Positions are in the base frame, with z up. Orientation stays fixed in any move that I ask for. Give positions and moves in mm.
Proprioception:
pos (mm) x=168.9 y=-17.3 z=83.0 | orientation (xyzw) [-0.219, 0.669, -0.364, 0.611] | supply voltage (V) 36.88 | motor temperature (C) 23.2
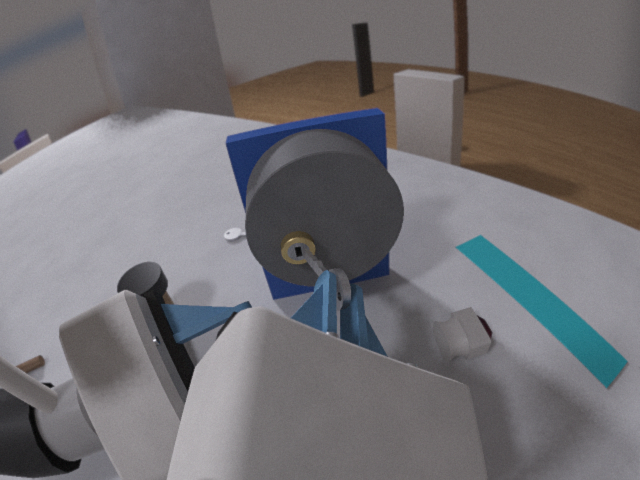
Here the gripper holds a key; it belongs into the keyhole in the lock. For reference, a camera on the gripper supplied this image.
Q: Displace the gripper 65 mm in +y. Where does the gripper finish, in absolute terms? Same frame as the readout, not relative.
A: x=168.9 y=47.7 z=83.0
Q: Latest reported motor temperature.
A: 23.2 C
